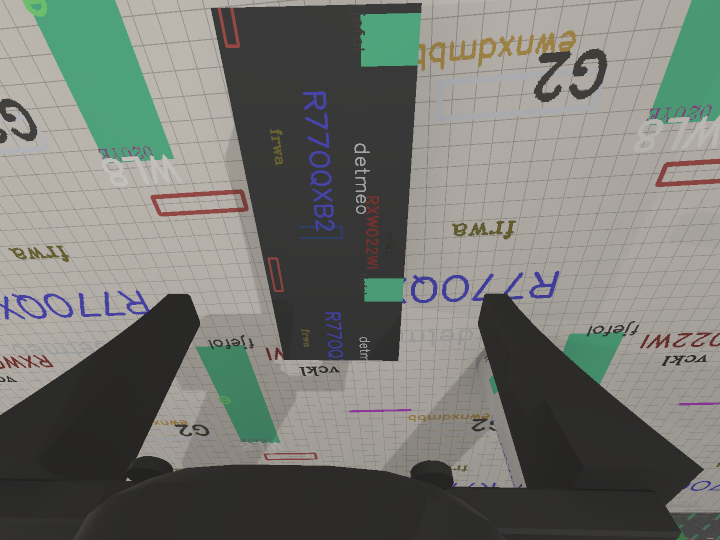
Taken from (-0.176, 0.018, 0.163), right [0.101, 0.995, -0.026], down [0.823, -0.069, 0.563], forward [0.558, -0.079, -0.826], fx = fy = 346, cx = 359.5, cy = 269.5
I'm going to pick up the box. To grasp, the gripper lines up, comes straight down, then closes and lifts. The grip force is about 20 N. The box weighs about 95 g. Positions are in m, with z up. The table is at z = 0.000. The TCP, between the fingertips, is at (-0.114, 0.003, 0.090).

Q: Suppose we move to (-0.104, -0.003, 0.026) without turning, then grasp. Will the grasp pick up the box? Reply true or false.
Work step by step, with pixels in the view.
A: Open fingertips: (250, 233) and (428, 232)
Their height above the table: 0.026 m
Way in: clear.
The fingers overlap it by 0.029 m from their tips.
Width at the pads: 0.052 m
Once gripped, the pads press on it head-on.
Weight: about 95 g
Center of mass: (338, 204), 0.014 m horizontally from the middle of where it's gripped
The pads can hold that.
Answer: true

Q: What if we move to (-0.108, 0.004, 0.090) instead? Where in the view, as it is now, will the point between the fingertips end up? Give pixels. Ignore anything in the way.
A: (340, 324)
